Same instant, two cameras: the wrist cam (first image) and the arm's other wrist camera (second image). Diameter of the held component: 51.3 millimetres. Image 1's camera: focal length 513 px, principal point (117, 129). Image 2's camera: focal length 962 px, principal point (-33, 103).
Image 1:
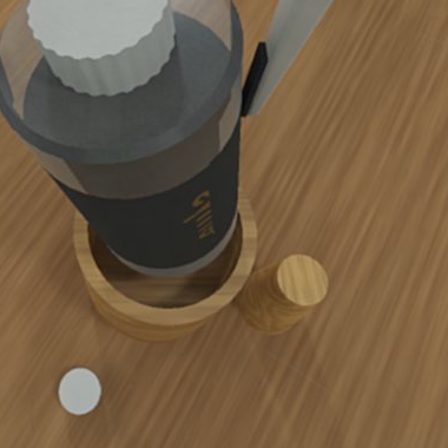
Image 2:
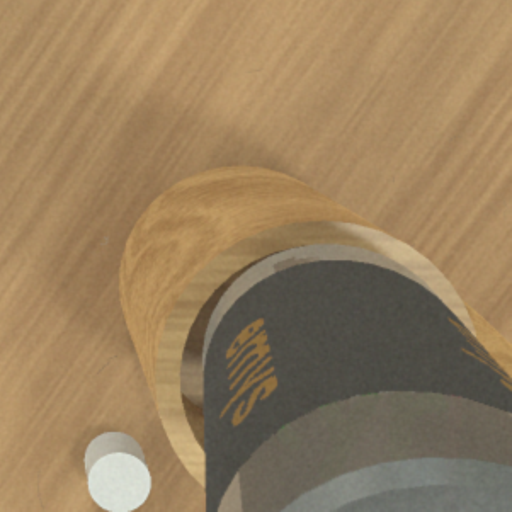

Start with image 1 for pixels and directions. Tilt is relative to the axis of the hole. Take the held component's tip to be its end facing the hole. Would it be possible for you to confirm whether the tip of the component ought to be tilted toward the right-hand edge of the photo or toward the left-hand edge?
It ought to be tilted toward the left-hand edge.
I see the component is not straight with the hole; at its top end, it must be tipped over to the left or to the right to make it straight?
It must be tipped to the right.
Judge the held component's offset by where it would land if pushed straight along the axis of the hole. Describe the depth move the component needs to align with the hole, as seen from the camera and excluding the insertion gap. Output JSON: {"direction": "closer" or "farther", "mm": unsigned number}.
{"direction": "closer", "mm": 6}
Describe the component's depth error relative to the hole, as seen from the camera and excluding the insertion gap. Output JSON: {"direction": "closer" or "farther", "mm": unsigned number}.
{"direction": "farther", "mm": 6}
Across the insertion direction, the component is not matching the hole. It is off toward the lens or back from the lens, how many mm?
Back from the lens, 6 mm.
